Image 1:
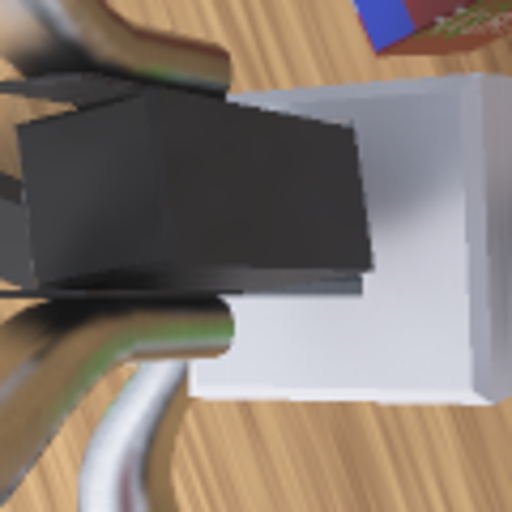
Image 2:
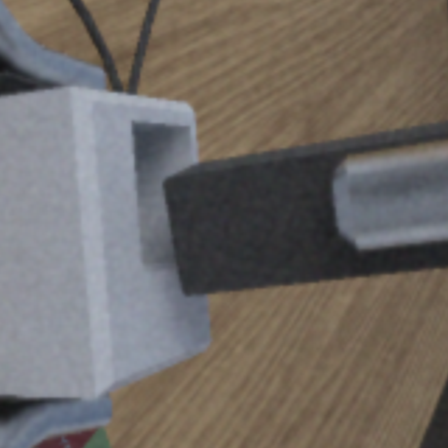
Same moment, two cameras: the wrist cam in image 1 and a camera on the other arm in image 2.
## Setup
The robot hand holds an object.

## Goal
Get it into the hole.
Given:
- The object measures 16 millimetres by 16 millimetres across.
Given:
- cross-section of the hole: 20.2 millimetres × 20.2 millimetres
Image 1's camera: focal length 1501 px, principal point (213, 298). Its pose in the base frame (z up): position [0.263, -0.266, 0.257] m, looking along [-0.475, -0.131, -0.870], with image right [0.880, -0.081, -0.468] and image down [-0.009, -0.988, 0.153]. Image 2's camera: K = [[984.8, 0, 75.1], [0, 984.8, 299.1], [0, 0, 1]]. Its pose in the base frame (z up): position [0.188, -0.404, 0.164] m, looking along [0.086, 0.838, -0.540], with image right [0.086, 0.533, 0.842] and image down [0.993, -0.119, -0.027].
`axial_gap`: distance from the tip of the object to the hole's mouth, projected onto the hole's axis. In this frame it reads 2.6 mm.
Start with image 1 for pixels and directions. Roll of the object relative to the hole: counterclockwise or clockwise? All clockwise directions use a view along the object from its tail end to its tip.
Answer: Counterclockwise

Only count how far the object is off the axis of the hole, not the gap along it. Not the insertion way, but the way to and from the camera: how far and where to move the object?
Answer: 4.6 mm farther from the camera

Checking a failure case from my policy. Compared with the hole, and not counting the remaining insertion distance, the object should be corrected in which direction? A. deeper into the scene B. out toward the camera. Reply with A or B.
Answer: A

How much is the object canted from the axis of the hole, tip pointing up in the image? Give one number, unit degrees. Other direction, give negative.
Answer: -6

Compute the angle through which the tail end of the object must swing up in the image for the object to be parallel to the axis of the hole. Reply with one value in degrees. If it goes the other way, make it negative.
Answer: -6

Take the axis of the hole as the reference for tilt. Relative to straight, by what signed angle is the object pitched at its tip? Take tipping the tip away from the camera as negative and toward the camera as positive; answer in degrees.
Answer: +3°

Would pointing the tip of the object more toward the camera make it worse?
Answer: Yes

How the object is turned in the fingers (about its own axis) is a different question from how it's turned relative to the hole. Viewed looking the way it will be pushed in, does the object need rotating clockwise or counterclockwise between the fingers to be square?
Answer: clockwise

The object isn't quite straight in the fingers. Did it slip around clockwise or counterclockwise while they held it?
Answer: It slipped around counterclockwise, 8 degrees.
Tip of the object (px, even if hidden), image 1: (304, 212)
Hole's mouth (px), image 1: (277, 210)
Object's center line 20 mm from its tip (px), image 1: (211, 203)
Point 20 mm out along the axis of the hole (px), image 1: (194, 218)
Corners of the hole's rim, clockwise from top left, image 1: (196, 128), (354, 116), (362, 295), (205, 297)
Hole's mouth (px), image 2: (168, 196)
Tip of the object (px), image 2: (186, 227)
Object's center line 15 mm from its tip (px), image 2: (294, 212)
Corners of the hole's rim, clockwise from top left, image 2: (131, 120), (190, 126), (200, 261), (142, 274)
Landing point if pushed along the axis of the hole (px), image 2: (169, 228)
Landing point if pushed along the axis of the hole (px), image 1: (314, 211)

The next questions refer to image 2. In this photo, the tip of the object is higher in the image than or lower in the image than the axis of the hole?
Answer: Lower

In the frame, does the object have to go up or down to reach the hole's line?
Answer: It has to go up in the frame.
